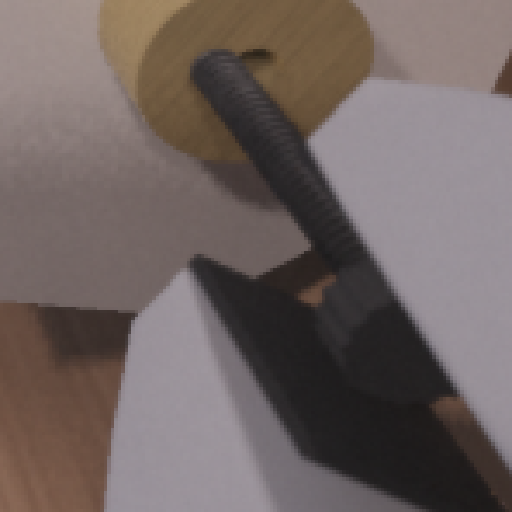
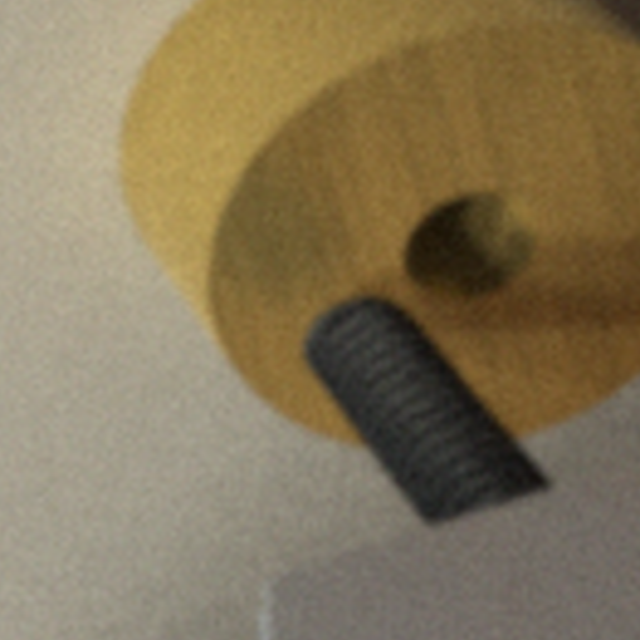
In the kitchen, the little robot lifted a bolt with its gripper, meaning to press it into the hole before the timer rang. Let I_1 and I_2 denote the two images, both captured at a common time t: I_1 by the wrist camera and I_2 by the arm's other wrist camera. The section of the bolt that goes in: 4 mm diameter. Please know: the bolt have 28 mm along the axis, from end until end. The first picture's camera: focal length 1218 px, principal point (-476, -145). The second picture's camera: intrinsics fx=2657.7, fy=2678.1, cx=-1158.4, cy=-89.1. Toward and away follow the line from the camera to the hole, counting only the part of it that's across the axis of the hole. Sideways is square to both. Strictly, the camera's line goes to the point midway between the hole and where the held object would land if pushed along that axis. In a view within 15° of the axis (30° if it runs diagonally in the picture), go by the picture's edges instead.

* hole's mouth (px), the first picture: (253, 72)
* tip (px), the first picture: (214, 67)
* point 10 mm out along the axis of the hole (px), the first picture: (316, 150)
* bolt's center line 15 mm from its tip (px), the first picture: (311, 194)
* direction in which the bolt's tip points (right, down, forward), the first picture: [0.07, -0.42, 0.90]
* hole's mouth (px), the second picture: (469, 246)
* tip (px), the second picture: (357, 338)
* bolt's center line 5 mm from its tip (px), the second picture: (421, 420)
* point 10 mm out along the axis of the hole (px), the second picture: (615, 407)
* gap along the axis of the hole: 2.6 mm
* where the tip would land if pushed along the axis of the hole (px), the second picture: (325, 298)
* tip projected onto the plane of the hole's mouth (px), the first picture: (199, 48)

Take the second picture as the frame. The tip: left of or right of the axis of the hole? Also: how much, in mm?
5.0 mm left

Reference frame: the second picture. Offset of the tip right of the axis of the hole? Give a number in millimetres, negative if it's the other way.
-5.0

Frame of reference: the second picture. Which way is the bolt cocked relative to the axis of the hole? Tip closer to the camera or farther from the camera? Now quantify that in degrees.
0°
